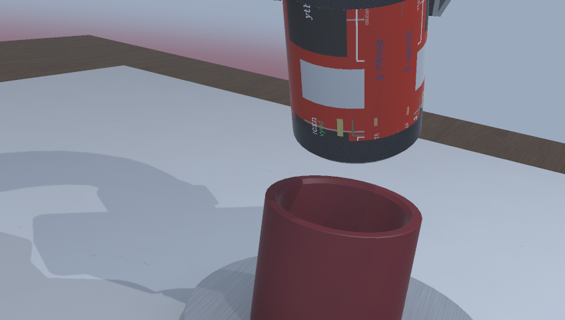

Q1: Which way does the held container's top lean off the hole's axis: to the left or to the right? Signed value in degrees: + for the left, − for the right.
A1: 8

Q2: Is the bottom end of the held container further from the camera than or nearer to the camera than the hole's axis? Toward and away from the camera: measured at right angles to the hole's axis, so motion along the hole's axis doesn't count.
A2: further

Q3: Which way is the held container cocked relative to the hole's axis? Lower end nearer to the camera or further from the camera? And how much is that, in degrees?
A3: further, 20°

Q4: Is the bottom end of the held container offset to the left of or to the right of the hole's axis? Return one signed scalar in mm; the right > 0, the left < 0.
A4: 0
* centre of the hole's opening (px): (343, 202)
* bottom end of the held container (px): (356, 128)
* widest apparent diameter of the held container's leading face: 119 px
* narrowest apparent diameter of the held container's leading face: 65 px
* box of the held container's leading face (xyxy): [297, 97, 416, 163]
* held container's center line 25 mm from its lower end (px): (355, 80)
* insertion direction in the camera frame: [-0.12, 0.94, 0.31]
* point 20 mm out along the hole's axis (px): (350, 162)
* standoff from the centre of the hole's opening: 36 mm
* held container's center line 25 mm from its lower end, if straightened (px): (365, 74)
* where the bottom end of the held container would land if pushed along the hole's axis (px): (344, 200)
